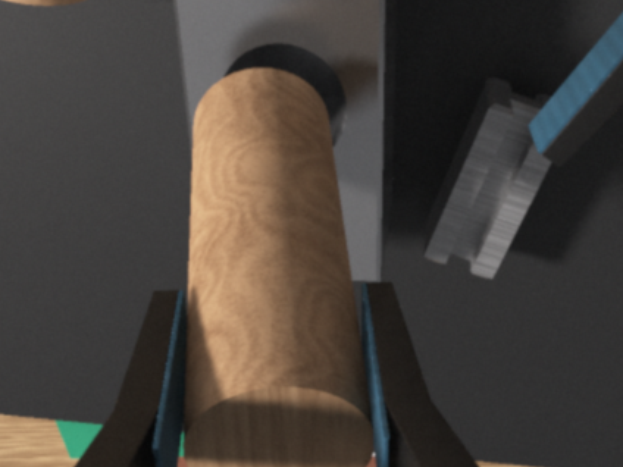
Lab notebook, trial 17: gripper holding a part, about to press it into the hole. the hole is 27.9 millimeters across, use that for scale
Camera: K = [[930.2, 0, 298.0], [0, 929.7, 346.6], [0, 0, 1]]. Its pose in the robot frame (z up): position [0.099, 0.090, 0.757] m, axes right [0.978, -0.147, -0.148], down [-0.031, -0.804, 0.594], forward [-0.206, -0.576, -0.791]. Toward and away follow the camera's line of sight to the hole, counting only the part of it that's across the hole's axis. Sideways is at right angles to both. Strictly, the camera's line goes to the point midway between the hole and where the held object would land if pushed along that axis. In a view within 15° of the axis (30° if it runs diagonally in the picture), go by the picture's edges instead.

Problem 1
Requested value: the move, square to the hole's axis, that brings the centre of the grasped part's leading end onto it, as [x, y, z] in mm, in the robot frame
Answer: [1.8, -1.3, 0.0]
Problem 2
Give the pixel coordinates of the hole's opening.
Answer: (282, 108)
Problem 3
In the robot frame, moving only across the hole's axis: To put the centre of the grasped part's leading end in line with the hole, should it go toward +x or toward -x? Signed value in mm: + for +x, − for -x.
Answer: +1.8
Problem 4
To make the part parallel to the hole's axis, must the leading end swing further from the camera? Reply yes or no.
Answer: Yes
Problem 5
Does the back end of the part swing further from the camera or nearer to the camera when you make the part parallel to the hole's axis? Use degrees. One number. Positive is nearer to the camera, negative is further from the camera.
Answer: +5
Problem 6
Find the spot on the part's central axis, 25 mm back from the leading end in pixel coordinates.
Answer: (266, 205)
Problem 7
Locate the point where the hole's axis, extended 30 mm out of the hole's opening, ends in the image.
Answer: (256, 170)
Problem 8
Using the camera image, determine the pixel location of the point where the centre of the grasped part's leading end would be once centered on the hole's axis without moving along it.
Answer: (271, 134)
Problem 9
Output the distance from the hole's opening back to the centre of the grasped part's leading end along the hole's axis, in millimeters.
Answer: 13.5
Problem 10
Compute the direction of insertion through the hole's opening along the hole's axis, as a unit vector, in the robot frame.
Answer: [0.00, 0.00, -1.00]
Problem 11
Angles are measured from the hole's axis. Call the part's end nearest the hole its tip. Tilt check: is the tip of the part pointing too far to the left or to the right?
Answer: left
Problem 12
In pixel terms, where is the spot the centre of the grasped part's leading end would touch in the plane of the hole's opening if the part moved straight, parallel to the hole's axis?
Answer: (272, 103)
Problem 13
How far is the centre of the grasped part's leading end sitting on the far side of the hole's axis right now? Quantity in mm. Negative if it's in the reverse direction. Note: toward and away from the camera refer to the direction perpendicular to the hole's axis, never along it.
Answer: -0.1
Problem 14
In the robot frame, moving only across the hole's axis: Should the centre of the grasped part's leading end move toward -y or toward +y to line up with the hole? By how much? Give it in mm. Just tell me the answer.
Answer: 1.3 mm -y
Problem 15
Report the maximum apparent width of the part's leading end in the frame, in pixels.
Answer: 135
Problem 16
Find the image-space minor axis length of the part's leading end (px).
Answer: 115
